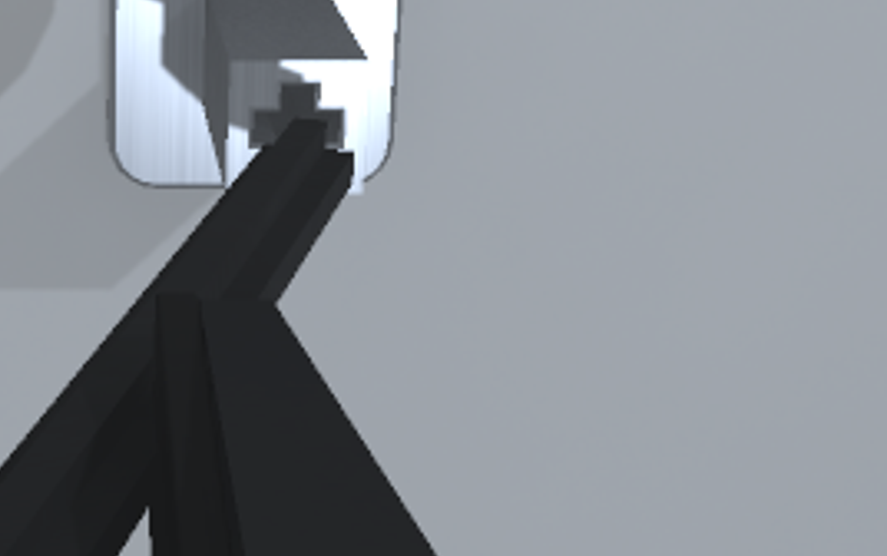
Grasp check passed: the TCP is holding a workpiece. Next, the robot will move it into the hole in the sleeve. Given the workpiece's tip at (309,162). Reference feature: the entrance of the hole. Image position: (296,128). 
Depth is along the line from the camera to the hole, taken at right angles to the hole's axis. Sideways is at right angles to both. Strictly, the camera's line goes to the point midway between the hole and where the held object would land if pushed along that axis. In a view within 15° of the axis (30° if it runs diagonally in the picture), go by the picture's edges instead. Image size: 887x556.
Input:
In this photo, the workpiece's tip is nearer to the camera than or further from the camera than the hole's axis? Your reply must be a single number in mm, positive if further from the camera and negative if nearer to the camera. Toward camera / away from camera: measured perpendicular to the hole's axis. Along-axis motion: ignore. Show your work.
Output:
Tip at (309,162), hole at (296,128)
Gap along the axis ≈ 14.0 mm
Pushed straight in, it lands at (289,114)
Its miss has a component of 15.6 px nearer to the camera
Scale that way ≈ 11.11 px/mm
Offset = 15.6 / 11.11 = 1.4 mm
Answer: -1.4

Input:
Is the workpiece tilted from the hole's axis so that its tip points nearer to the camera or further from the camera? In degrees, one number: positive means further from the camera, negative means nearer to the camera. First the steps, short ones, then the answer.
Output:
Tip at (309,162)
50 mm back along its center line: (142,394)
If it were straight, that would be at (413,420)
The difference has a component of 105.9 px nearer to the camera
At about 15.93 px/mm, that's 105.9 / 15.93 = 6.6 mm
Its tail end leans asin(6.6 / 50) = 8° that way, so its tip points further from the camera
Answer: +8

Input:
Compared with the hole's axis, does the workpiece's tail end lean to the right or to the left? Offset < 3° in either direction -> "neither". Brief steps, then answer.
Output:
Tip at (309,162)
50 mm back along its center line: (142,394)
If it were straight, that would be at (413,420)
The difference has a component of 242.0 px to the left
At about 17.44 px/mm, that's 242.0 / 17.44 = 13.9 mm
Its tail end leans asin(13.9 / 50) = 16° that way, so its tip points to the right
Answer: Left

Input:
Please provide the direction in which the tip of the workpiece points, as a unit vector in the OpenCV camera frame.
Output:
[0.31, -0.32, 0.89]

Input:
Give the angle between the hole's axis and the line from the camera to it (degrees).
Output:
18

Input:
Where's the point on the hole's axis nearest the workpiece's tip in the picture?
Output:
(316,177)
